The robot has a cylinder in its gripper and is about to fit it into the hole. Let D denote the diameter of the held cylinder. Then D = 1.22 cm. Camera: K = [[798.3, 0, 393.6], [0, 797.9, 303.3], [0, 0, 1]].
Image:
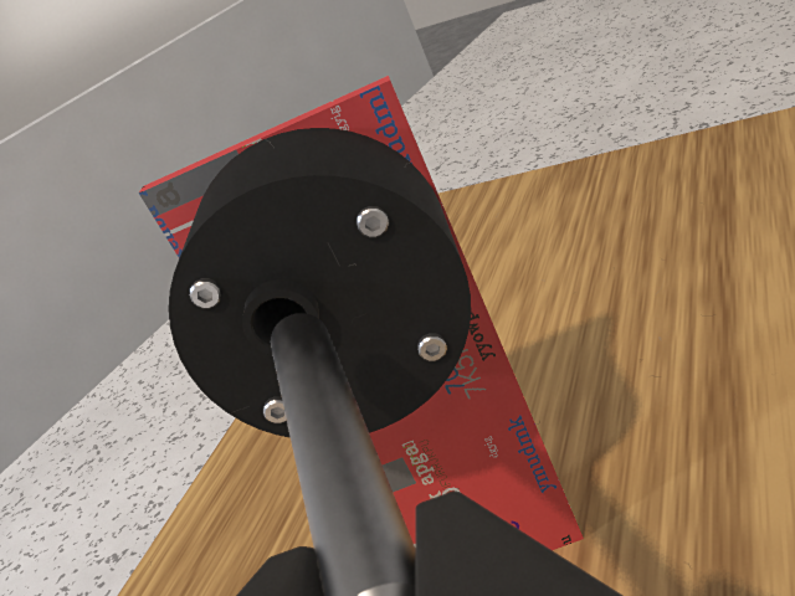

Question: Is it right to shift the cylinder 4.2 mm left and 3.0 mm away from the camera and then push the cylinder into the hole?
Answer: Not yet. Swing the cylinder's rear end 7.3° left and 8.5° away from the camera, pivoting on its tip. Then make that move, and slide it straight in.

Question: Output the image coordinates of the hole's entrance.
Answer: (280, 323)

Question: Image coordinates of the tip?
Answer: (299, 338)

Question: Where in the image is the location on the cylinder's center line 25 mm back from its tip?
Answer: (315, 391)

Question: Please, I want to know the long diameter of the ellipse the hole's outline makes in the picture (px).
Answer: 56

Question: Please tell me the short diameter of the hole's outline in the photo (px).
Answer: 49

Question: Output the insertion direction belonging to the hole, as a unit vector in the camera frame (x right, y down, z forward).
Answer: [-0.08, -0.46, 0.88]

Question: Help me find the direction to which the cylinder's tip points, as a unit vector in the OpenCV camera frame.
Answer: [-0.22, -0.34, 0.92]

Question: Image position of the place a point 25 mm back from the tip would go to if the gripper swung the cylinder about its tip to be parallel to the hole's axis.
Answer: (296, 408)

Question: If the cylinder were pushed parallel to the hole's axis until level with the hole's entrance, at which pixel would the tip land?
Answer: (300, 312)

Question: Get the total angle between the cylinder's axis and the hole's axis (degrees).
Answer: 11.1
